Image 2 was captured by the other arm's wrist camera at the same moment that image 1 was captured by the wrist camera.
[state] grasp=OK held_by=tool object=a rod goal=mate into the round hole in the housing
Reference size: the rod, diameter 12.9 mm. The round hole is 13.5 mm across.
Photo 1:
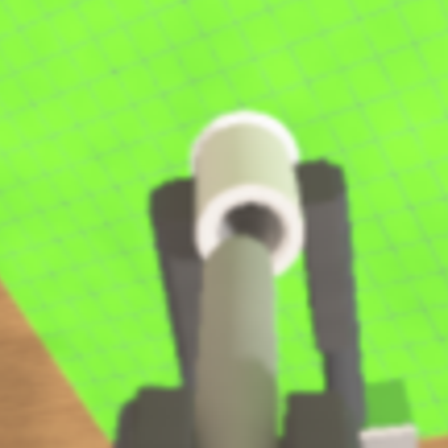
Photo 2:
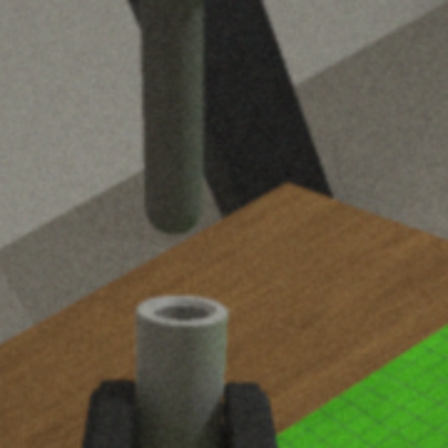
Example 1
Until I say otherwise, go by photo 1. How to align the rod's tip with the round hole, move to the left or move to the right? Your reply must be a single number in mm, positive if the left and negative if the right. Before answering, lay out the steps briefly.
Tip at (239, 255), round hole at (250, 235)
Gap along the axis ≈ 16.7 mm
Pushed straight in, it lands at (236, 219)
Its miss has a component of 12.3 px to the left
Scale that way ≈ 5.05 px/mm
Offset = 12.3 / 5.05 = 2.4 mm
Answer: -2.4

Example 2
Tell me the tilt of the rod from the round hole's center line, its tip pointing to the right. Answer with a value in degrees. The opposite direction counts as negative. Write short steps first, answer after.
Tip at (239, 255)
50 mm back along its center line: (237, 401)
If it were straight, that would be at (248, 394)
The difference has a component of 11.3 px to the left
At about 6.52 px/mm, that's 11.3 / 6.52 = 1.7 mm
Its back end leans asin(1.7 / 50) = 2° that way, so its tip points to the right
Answer: 2

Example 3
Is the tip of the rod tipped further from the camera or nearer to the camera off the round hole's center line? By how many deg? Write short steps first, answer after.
Tip at (239, 255)
50 mm back along its center line: (237, 401)
If it were straight, that would be at (248, 394)
The difference has a component of 5.7 px further from the camera
At about 5.5 px/mm, that's 5.7 / 5.5 = 1.0 mm
Its back end leans asin(1.0 / 50) = 1° that way, so its tip points nearer to the camera
Answer: 1° nearer

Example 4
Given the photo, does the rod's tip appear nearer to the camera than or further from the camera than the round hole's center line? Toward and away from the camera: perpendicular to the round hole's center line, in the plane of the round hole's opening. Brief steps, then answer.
Photo 1: tip at (239, 255), round hole at (250, 235)
Photo 2: tip at (173, 234), round hole at (181, 309)
Let g be the gap along the axis, d the offset away from photo 1's camera, and s the offset to the right in photo 1
s ≈ -2.4 mm
In photo 1 it looks 3.5 mm out along the axis: 0.42 g + 0.91 d + 0.01 s = 3.5
In photo 2 it looks 17.0 mm out along the axis: 0.95 g - 0.32 d - 0.01 s = 17.0
Solving: g = 16.6 mm, d = -3.8 mm
Answer: nearer

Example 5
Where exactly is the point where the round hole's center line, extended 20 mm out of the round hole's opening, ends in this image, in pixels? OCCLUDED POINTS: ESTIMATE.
(254, 280)

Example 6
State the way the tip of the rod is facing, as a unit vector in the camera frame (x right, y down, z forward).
[0.01, -0.52, 0.85]

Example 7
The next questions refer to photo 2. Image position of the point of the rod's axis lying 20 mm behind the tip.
(172, 143)

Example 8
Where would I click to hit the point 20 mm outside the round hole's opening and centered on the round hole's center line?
(184, 223)

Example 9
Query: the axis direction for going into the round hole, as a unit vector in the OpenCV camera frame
[-0.02, 0.92, 0.39]

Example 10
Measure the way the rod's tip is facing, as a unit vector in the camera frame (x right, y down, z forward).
[0.02, 0.91, 0.41]

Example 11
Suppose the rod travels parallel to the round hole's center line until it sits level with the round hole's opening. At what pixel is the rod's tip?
(172, 303)
